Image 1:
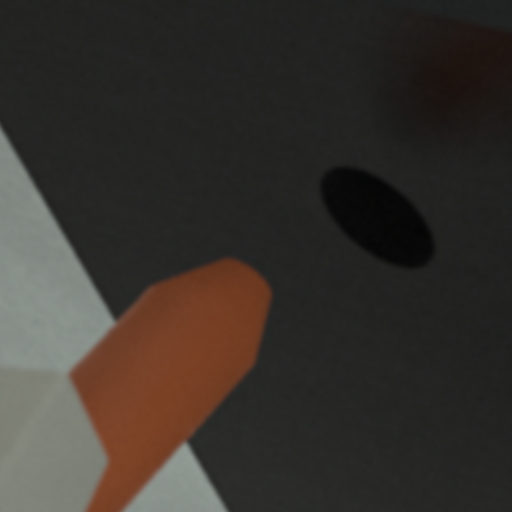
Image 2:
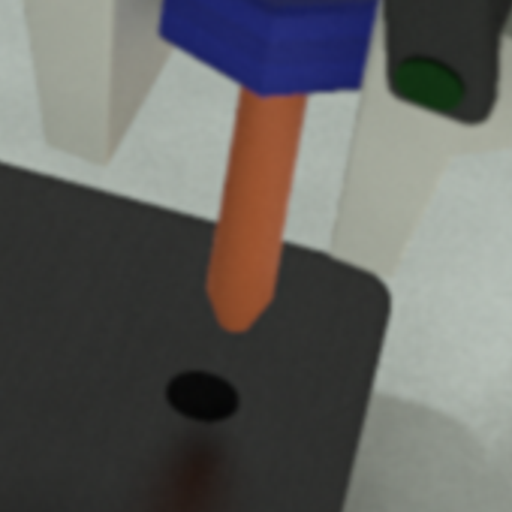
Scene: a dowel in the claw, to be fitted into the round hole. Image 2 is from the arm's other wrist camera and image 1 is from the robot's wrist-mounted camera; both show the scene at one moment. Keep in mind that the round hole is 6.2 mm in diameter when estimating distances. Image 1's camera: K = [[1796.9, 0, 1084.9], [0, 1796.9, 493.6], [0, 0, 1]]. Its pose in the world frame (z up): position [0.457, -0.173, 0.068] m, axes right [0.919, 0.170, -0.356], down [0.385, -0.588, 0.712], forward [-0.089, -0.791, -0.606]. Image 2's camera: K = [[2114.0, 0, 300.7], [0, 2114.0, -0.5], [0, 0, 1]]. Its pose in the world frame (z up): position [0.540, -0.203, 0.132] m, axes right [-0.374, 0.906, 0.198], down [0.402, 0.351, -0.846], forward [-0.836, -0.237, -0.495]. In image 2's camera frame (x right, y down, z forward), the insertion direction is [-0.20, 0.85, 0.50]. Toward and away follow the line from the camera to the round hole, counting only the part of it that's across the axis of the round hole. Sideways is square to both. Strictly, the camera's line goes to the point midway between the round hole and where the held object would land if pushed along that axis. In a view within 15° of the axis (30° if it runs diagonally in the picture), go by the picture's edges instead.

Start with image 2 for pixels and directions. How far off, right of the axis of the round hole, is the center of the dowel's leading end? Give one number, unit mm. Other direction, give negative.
+1.1
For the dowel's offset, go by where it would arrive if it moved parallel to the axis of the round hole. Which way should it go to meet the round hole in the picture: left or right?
Left
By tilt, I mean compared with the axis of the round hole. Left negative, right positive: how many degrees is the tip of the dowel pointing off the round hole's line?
3°
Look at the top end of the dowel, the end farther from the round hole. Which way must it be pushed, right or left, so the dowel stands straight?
Right
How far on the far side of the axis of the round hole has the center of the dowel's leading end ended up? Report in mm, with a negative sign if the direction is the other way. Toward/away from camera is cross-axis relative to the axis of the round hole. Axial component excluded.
+2.2
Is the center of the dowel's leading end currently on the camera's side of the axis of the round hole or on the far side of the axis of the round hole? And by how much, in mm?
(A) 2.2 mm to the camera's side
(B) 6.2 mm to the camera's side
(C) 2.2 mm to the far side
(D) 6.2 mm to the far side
C
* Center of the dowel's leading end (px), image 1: [245, 280]
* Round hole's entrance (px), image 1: [377, 218]
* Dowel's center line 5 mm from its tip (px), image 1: [175, 356]
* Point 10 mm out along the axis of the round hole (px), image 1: [244, 356]
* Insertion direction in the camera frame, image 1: [0.36, -0.71, 0.61]
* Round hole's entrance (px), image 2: [202, 396]
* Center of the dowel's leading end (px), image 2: [234, 320]
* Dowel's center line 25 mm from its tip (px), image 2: [279, 58]
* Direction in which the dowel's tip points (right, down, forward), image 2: [-0.15, 0.86, 0.49]
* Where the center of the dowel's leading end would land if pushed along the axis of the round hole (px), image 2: [219, 382]
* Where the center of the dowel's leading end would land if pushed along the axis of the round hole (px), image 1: [332, 193]
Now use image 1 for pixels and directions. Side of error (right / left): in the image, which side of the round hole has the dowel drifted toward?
Left
